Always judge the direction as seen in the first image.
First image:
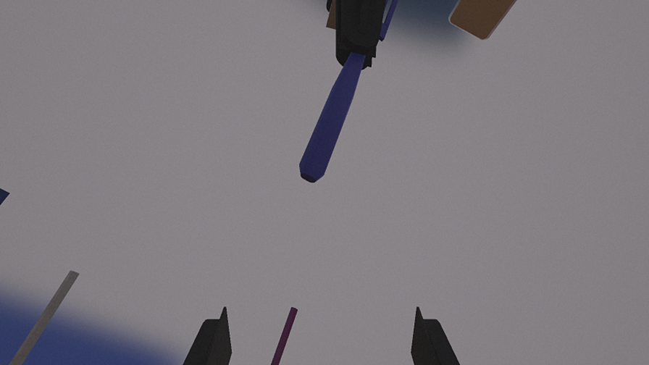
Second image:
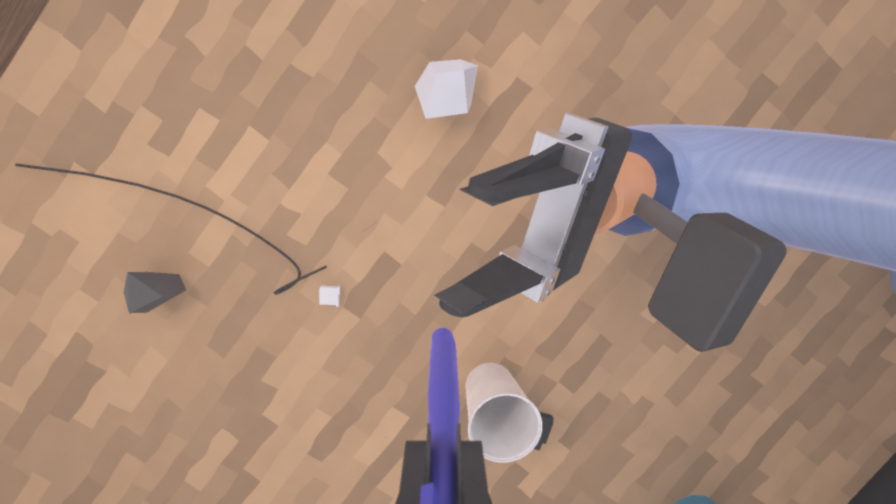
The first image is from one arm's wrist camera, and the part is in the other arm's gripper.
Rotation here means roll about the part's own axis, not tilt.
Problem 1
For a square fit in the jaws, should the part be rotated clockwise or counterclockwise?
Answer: counterclockwise
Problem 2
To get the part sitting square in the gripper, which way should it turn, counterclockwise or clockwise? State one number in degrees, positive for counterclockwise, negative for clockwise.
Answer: 17
